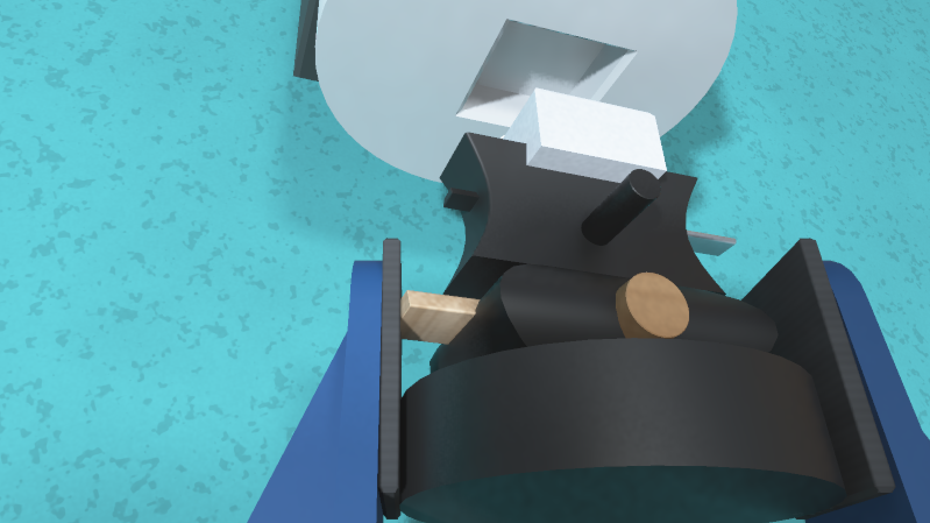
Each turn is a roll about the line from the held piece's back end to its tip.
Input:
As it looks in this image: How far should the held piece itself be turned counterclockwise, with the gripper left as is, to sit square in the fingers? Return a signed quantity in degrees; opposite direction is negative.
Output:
17

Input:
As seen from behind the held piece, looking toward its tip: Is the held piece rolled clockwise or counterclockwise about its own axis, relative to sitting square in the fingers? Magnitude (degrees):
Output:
17° clockwise

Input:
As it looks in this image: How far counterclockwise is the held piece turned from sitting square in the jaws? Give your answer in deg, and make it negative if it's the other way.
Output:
-17

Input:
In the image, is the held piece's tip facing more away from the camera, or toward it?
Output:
away

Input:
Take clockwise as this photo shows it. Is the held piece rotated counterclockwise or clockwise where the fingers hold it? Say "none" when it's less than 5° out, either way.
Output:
clockwise
